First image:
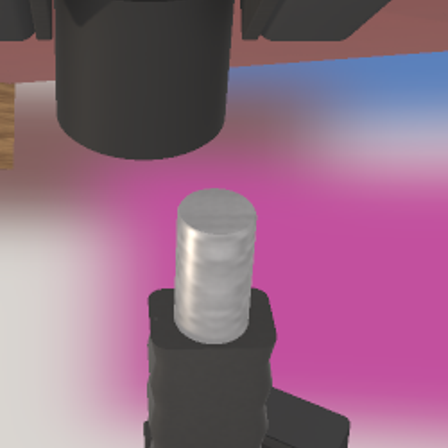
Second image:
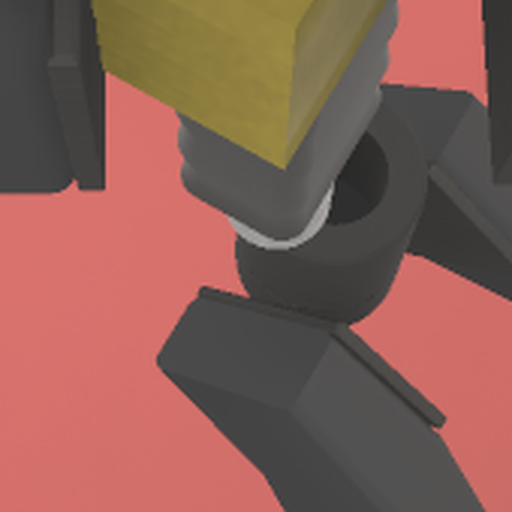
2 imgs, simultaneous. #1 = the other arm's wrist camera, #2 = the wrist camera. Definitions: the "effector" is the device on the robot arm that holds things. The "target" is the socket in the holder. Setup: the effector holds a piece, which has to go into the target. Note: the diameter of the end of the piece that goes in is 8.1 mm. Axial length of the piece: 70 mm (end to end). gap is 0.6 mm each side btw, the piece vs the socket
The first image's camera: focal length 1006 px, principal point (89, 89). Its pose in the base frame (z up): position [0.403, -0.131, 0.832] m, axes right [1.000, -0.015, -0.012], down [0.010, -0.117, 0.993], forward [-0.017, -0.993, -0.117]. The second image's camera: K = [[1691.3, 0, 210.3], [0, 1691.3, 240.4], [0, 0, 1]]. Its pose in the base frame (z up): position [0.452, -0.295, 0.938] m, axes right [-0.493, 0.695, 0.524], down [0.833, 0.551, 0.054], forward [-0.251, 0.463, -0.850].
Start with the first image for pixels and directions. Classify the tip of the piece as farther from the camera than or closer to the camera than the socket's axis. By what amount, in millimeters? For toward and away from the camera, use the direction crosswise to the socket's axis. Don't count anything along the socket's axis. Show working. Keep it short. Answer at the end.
The first image: tip at (217, 210), socket at (140, 115)
The second image: tip at (276, 199), socket at (333, 172)
Let g be the gap along the axis, d the offset away from the first image's camera, and s the offset to the right in the first image
s ≈ 8.0 mm
In the first image it looks 9.4 mm out along the axis: 0.85 g - 0.52 d + 0.03 s = 9.4
In the second image it looks -3.8 mm across the axis (right is positive): -0.98 d - 0.21 s = -3.8
Solving: g = 12.1 mm, d = 2.2 mm
Answer: 2.2 mm farther
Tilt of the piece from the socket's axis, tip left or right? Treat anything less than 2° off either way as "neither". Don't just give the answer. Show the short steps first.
Tip at (217, 210)
30 mm back along its center line: (205, 416)
If it were straight, that would be at (200, 417)
The difference has a component of 4.8 px right
At about 8.66 px/mm, that's 4.8 / 8.66 = 0.6 mm
Its back end leans asin(0.6 / 30) = 1° that way, so its tip points left
Answer: neither
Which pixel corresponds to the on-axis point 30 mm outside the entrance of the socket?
(133, 349)
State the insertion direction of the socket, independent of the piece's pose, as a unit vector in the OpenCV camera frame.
[0.00, -0.86, -0.50]
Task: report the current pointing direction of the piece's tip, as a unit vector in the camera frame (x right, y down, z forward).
[-0.02, -0.86, -0.51]
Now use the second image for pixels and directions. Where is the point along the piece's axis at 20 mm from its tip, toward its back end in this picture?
(283, 105)
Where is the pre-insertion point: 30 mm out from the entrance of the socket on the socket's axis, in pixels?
(365, 24)
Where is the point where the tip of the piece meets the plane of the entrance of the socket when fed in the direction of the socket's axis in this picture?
(271, 245)
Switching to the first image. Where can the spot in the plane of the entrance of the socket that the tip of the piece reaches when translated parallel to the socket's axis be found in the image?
(225, 107)
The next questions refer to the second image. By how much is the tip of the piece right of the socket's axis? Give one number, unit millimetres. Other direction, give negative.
-4.1
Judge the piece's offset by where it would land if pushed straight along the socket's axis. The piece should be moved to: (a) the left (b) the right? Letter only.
b
